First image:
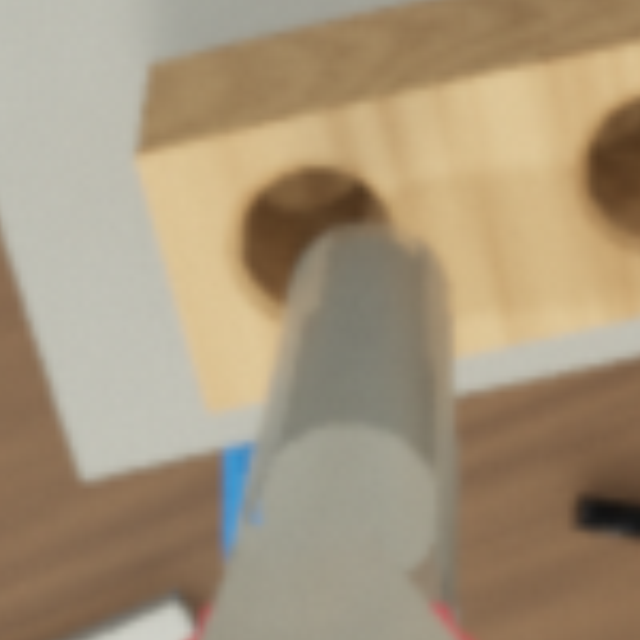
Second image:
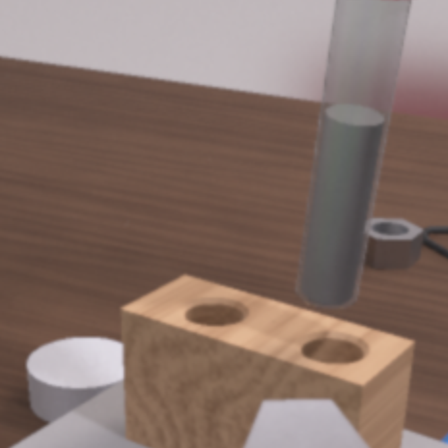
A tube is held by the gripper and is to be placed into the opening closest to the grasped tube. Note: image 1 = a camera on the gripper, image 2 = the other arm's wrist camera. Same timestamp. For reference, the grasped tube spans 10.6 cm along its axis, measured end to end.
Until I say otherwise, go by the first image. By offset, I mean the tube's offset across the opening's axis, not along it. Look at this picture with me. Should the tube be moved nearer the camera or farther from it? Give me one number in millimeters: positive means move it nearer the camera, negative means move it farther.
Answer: +2.3 mm
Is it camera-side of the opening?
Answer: No.
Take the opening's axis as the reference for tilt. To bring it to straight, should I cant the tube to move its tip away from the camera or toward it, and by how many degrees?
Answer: Tip toward the camera, 3°
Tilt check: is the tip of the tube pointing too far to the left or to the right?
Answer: right
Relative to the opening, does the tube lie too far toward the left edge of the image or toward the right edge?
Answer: It lies too far toward the right edge.
